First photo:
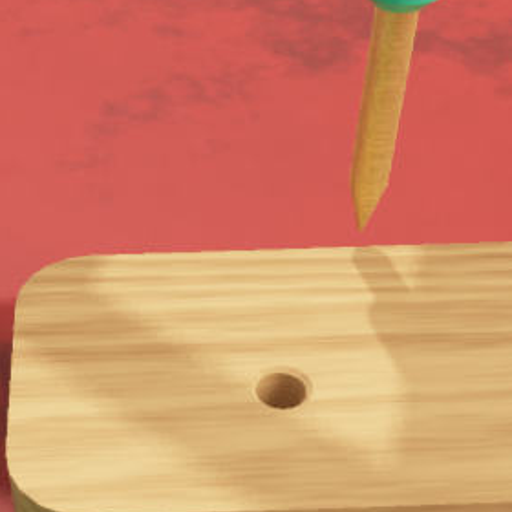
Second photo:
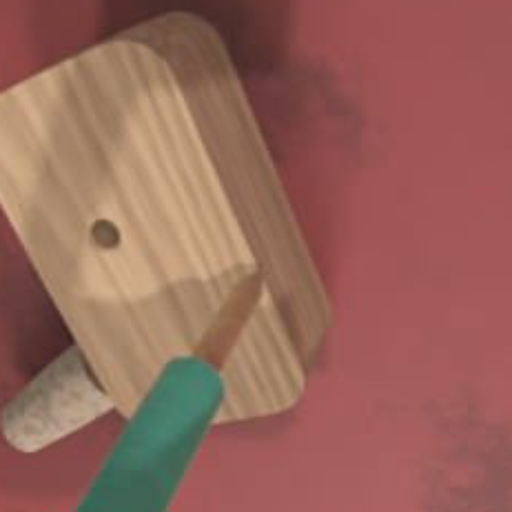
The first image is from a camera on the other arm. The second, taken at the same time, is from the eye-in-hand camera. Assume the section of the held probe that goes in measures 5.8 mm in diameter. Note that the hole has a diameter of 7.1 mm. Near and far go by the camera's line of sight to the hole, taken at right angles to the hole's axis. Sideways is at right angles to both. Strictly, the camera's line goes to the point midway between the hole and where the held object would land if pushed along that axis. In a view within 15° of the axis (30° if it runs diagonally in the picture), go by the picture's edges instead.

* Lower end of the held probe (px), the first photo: (360, 228)
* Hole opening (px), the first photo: (281, 386)
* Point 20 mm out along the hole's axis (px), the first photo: (295, 272)
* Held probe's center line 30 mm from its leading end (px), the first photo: (390, 50)
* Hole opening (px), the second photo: (103, 235)
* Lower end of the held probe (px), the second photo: (260, 270)
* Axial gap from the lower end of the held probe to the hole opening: 2.3 mm
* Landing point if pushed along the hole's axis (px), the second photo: (264, 265)
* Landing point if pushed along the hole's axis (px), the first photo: (358, 240)
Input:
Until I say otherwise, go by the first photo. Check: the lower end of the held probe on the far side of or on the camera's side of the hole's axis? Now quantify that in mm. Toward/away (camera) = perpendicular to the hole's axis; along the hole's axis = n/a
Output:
Far side, 35.2 mm
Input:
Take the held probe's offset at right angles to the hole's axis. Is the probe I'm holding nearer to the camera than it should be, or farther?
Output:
It's farther than it should be.
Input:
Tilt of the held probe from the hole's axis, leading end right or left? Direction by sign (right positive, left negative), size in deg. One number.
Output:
0
